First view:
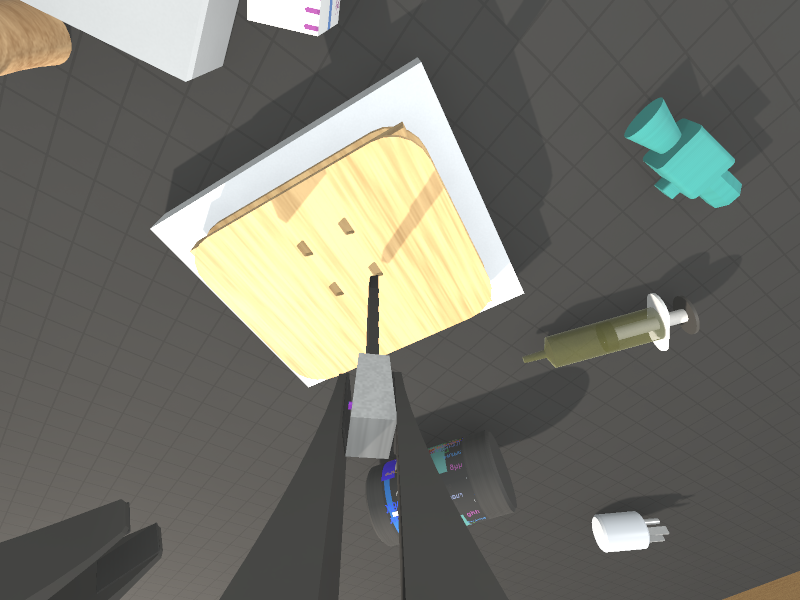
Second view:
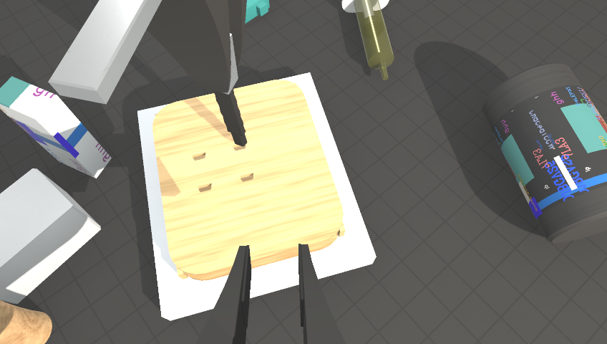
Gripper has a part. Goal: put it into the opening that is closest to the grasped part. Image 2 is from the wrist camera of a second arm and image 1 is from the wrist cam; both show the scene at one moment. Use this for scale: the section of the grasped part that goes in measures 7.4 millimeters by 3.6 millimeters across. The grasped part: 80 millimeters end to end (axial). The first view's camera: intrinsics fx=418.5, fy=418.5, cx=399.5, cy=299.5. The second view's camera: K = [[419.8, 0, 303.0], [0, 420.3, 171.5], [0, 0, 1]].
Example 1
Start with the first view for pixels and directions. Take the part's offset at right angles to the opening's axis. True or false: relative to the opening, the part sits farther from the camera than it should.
True
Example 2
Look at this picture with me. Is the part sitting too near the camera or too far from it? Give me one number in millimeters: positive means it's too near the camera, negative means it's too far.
-2 mm
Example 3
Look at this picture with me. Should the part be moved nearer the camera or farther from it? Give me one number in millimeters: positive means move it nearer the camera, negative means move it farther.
+2 mm
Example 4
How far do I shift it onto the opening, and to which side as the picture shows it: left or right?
1 mm to the right
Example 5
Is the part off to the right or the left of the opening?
It's off to the left.
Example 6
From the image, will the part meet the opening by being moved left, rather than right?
No
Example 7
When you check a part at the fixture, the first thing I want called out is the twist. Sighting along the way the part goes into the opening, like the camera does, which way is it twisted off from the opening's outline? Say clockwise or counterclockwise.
clockwise
